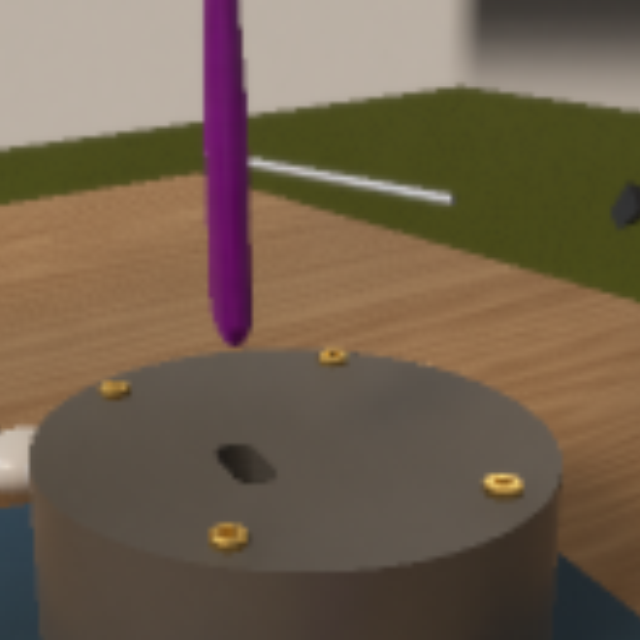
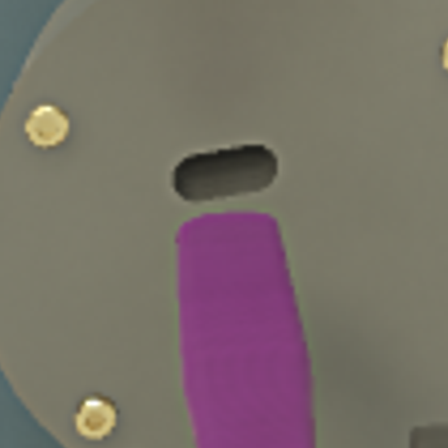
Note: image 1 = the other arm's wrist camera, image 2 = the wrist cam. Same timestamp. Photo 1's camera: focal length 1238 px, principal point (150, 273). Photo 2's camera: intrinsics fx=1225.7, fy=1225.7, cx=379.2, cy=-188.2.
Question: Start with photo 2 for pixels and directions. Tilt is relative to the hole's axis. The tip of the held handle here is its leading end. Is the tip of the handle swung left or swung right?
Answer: It's swung left.

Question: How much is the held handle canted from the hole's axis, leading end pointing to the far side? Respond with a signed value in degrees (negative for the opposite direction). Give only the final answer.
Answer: 0
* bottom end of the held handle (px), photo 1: (231, 338)
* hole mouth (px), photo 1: (245, 463)
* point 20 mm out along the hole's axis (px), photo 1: (244, 362)
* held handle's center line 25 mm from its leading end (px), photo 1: (227, 201)
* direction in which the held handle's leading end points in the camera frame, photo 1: [0.05, 0.97, 0.25]
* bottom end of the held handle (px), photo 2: (226, 222)
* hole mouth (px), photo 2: (225, 173)
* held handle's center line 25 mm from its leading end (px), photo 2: (237, 304)
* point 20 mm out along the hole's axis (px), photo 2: (227, 223)
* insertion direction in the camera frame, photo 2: [-0.14, -0.09, 0.98]
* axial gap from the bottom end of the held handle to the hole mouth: 24.9 mm
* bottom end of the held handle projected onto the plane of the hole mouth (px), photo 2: (223, 160)
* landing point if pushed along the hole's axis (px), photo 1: (233, 465)
